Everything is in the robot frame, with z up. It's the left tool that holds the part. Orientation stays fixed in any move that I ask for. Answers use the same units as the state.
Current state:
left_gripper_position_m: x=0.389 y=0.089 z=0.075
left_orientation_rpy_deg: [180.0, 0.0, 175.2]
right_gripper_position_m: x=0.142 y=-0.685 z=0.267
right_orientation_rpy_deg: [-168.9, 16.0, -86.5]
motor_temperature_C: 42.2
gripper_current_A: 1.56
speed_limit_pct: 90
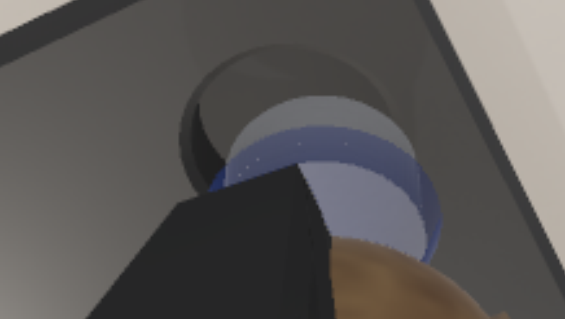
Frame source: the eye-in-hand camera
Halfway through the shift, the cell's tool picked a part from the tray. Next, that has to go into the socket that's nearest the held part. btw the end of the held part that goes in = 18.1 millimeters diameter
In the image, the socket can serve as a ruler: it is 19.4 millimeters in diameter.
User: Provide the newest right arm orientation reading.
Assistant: [-168.9, 16.0, -86.5]
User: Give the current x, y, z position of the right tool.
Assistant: x=0.142 y=-0.685 z=0.267
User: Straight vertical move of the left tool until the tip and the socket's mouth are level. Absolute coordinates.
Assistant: x=0.389 y=0.089 z=0.074
